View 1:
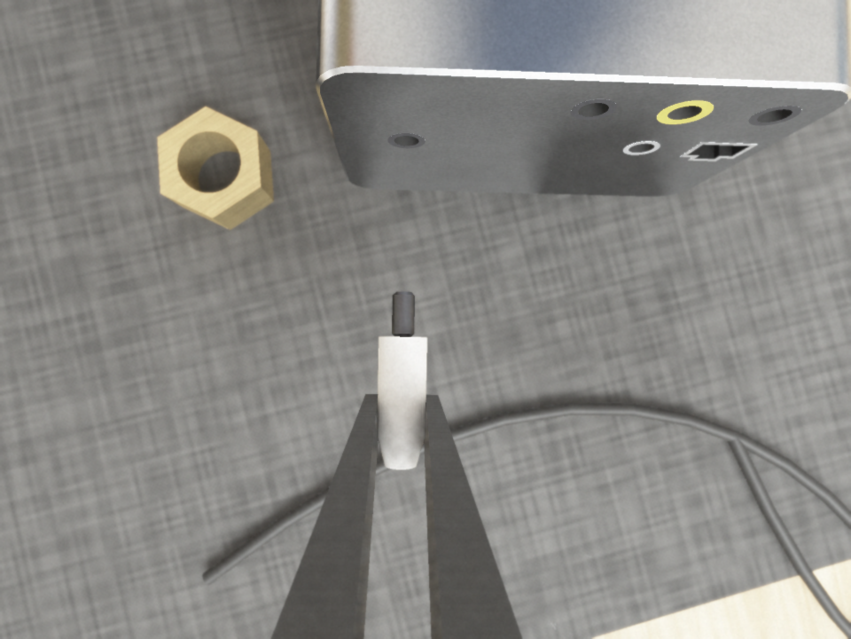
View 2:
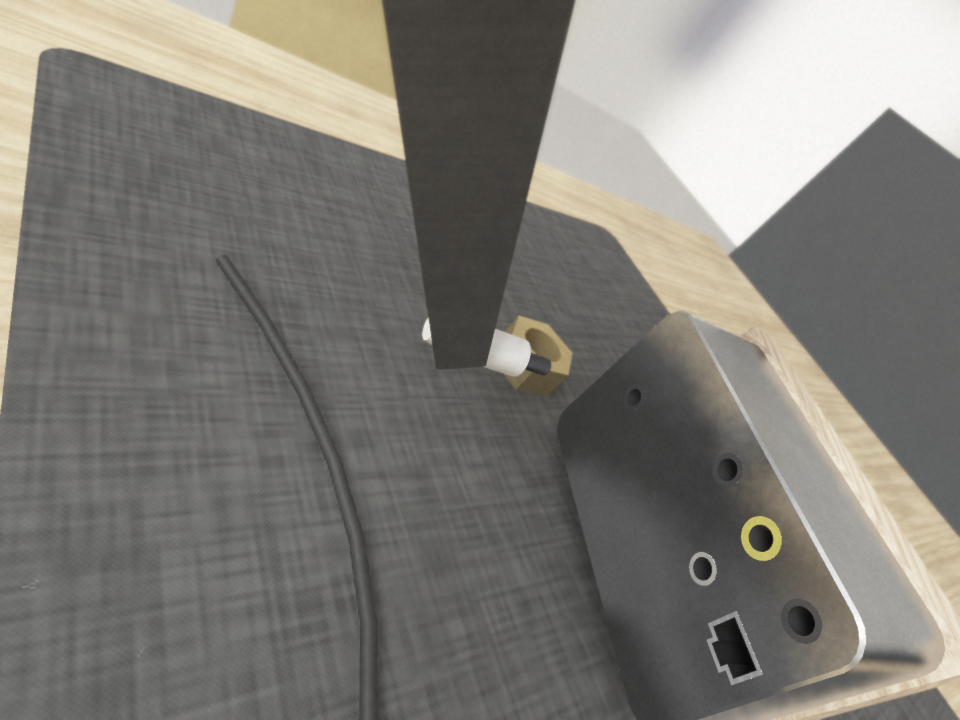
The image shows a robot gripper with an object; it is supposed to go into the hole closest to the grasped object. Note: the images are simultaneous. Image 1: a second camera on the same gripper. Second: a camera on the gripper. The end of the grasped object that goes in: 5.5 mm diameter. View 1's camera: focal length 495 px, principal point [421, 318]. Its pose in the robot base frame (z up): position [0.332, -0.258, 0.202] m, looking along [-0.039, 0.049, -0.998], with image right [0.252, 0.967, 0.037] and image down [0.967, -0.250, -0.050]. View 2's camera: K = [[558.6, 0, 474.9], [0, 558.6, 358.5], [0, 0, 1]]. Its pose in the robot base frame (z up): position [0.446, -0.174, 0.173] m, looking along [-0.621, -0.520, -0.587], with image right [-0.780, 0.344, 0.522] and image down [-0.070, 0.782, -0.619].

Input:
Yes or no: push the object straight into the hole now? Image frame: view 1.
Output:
Yes. It's lined up and straight, so slide it straight in.
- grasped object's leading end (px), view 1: [403, 292]
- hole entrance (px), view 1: [406, 140]
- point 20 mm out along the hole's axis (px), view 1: [405, 220]
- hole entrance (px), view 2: [634, 397]
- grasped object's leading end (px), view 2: [547, 367]
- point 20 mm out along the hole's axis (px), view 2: [590, 382]
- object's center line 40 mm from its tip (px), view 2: [434, 328]
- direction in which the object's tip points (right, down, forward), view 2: [0.84, 0.28, 0.46]
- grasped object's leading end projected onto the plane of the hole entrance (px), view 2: [634, 397]
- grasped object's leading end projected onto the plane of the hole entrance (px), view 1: [406, 140]
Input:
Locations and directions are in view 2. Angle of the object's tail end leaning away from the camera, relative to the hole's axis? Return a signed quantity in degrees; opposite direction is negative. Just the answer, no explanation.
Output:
0.0
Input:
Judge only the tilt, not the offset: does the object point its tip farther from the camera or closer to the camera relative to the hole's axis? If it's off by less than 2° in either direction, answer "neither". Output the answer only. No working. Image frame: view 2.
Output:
neither
